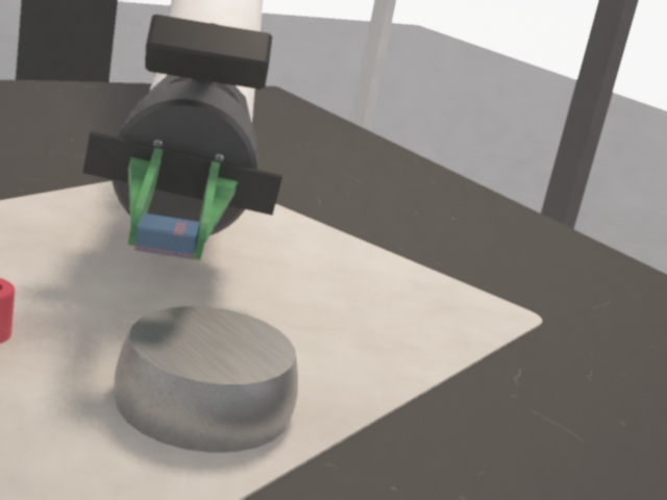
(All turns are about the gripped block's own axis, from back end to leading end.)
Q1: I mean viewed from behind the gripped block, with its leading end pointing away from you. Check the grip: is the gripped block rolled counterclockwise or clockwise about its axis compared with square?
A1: Clockwise
